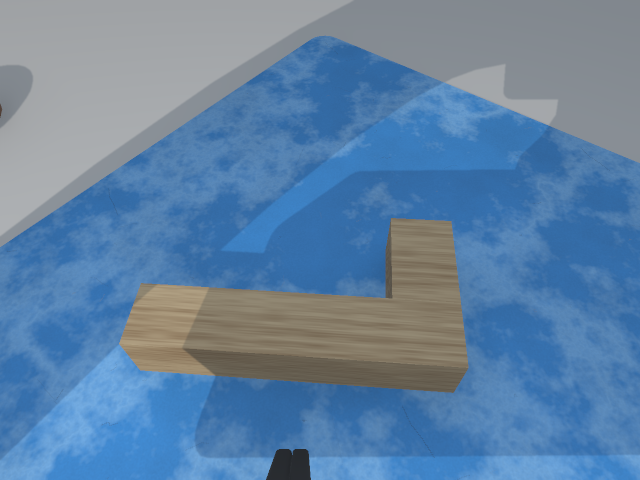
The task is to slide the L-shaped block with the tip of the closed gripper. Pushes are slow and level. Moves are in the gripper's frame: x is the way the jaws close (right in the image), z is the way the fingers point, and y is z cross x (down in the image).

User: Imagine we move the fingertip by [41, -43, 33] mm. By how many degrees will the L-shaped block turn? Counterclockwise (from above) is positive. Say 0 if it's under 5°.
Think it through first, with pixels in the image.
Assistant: The push goes from [292, 468] to [407, 309].
In the image, it goes mostly up.
The center of mass is at [328, 320].
The push's line passes right of the center of mass.
Pushing up, right of the center of mass, turns it counterclockwise.
Answer: 23
